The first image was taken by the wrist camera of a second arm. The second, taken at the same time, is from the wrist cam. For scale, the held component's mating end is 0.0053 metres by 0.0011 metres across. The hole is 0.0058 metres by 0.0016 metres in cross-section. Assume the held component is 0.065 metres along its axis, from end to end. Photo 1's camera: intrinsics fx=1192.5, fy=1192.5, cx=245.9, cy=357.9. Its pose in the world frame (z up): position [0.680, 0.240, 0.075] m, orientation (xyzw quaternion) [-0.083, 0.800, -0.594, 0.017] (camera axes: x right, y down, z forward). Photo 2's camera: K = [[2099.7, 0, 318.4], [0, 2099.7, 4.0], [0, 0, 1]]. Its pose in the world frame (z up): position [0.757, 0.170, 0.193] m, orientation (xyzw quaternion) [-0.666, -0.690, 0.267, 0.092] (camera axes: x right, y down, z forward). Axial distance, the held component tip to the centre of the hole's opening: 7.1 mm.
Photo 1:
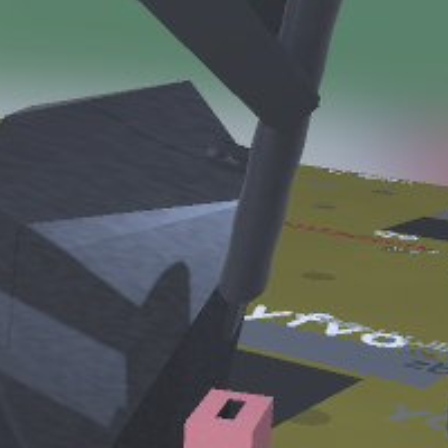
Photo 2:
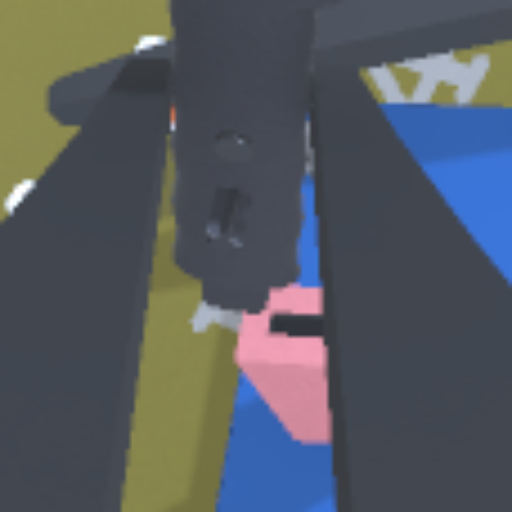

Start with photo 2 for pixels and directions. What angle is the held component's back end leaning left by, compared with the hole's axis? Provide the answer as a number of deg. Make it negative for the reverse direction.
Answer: -15.8

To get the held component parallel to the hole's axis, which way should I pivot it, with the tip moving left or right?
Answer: Right
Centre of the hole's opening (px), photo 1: [231, 409]
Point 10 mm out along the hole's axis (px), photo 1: [237, 315]
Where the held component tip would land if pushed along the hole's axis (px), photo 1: [226, 395]
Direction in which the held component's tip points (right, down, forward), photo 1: [-0.21, 0.81, 0.54]
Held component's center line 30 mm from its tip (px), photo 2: [241, 78]
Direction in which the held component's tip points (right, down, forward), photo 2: [-0.05, 0.64, 0.77]
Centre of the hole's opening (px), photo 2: [305, 325]
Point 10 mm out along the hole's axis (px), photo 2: [275, 279]
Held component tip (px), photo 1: [231, 331]

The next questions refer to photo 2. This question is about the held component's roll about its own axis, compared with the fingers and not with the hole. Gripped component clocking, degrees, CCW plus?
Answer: -9.7°

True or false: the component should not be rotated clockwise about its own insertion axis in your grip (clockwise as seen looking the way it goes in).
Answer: True
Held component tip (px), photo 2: [234, 306]

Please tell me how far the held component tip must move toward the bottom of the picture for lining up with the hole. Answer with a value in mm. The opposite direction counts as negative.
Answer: -1
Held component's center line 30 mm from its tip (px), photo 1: [299, 60]
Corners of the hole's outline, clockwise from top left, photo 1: [230, 399], [244, 401], [232, 419], [217, 416]
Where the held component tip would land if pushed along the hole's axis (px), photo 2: [257, 338]

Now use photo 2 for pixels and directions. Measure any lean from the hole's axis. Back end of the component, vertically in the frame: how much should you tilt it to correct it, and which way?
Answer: 9.4°, down

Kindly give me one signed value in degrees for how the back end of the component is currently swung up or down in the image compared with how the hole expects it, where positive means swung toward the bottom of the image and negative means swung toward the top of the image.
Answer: -9.4°

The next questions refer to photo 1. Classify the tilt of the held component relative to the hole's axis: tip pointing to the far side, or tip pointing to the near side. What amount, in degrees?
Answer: Far side, 16.4 degrees
